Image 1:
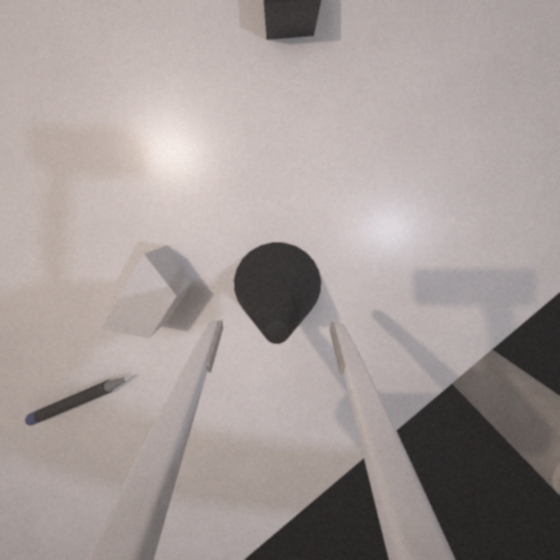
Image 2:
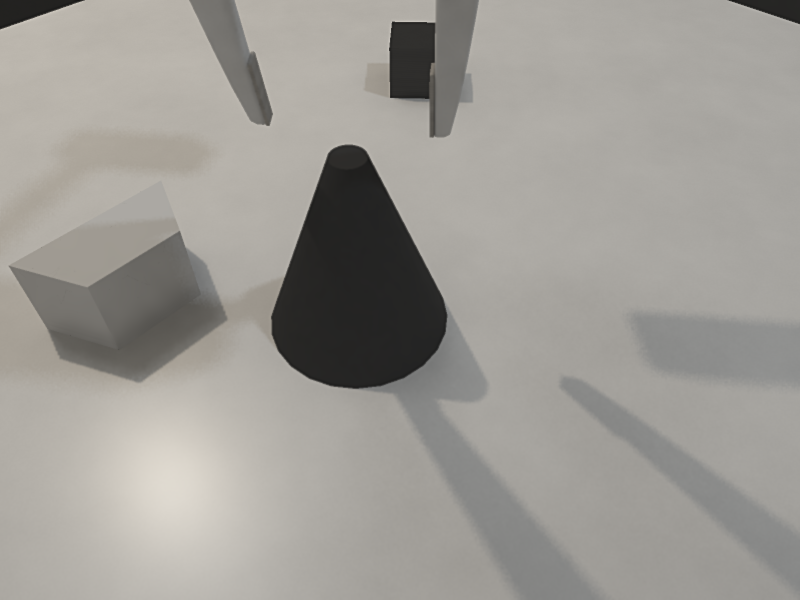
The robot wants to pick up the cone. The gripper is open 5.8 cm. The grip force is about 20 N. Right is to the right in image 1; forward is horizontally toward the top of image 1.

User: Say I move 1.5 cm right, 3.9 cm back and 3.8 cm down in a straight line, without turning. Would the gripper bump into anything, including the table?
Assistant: No
